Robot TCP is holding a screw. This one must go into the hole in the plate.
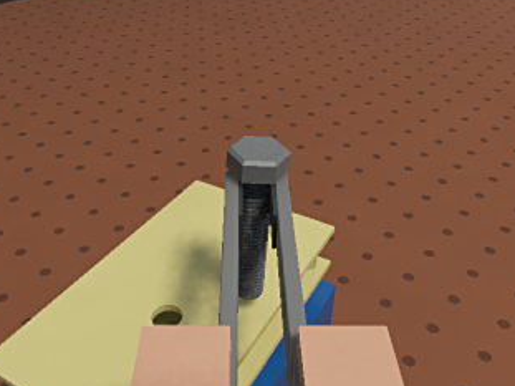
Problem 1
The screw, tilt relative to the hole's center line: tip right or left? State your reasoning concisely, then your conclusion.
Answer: Tip at (248, 290)
30 mm back along its center line: (255, 199)
If it were straight, that would be at (249, 199)
The difference has a component of 5.8 px right
At about 4.21 px/mm, that's 5.8 / 4.21 = 1.4 mm
Its back end leans asin(1.4 / 30) = 3° that way, so its tip points left
=> left
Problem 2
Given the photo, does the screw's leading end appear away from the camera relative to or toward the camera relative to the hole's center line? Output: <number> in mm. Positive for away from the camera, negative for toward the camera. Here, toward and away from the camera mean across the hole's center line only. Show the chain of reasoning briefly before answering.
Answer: Tip at (248, 290), hole at (166, 316)
Gap along the axis ≈ 4.8 mm
Pushed straight in, it lands at (248, 302)
Its miss has a component of 8.4 px away from the camera
Scale that way ≈ 2.77 px/mm
Offset = 8.4 / 2.77 = 3.0 mm
=> 3.0
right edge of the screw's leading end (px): (262, 289)
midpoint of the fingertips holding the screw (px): (255, 185)
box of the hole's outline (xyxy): [150, 304, 182, 328]
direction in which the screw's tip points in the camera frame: [-0.05, 0.82, 0.57]
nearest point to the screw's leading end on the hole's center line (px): (165, 303)
